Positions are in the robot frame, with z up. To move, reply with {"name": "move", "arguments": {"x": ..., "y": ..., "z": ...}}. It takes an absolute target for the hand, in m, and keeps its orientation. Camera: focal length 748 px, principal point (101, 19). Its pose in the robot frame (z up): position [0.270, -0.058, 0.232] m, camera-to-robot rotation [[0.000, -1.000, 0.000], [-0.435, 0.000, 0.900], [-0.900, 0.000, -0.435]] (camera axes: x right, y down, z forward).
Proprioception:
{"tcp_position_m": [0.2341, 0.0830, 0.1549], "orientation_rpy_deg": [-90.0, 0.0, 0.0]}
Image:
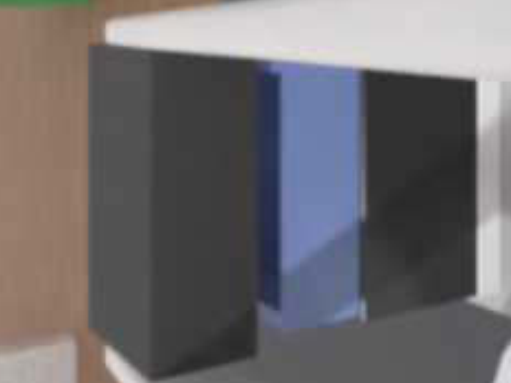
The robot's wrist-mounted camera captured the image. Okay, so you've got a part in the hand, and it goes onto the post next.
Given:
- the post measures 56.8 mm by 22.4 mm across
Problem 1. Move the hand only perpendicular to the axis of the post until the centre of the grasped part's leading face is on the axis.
{"name": "move", "arguments": {"x": 0.2341, "y": 0.0830, "z": 0.1549}}

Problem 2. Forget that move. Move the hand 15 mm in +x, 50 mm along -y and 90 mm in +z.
{"name": "move", "arguments": {"x": 0.2491, "y": 0.0330, "z": 0.2449}}
